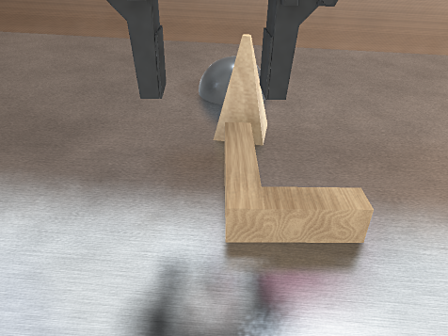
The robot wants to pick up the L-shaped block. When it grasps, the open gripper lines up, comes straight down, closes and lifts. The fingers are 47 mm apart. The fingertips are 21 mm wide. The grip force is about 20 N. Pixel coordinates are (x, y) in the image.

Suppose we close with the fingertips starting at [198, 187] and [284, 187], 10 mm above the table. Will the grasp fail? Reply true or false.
false
